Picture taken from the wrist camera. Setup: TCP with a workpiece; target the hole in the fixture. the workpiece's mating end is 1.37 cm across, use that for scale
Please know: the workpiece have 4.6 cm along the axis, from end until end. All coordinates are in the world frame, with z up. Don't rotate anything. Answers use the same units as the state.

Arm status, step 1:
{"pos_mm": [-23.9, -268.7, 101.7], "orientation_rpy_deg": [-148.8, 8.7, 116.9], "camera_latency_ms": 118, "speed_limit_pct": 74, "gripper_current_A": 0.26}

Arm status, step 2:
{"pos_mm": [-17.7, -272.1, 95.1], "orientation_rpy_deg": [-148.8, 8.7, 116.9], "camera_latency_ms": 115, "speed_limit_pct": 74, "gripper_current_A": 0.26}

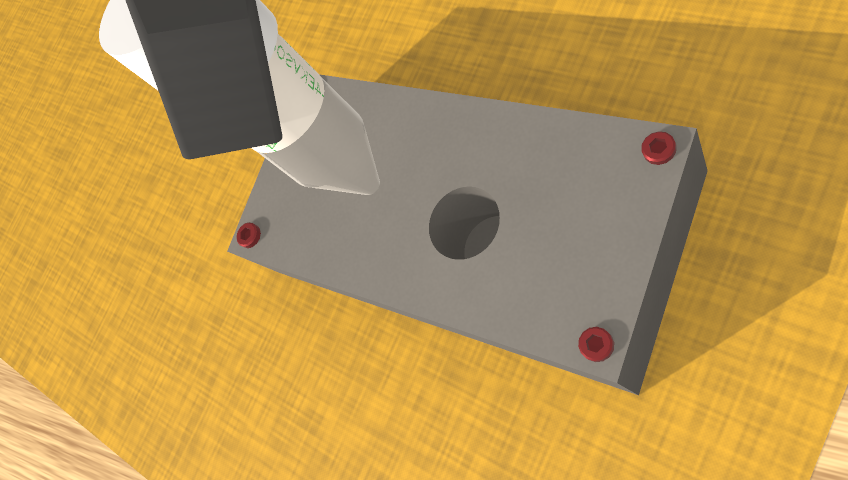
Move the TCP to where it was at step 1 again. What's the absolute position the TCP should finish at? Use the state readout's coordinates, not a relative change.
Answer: [-23.9, -268.7, 101.7]
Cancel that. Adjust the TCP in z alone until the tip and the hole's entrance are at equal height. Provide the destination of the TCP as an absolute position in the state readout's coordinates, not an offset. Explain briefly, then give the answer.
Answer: Now at [-17.7, -272.1, 95.1]
Move by [0.0, 0.0, -40.9]
x: -17.7 + 0.0 = -17.7
y: -272.1 + 0.0 = -272.1
z: 95.1 - 40.9 = 54.2
=> [-17.7, -272.1, 54.2]
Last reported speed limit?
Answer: 74%
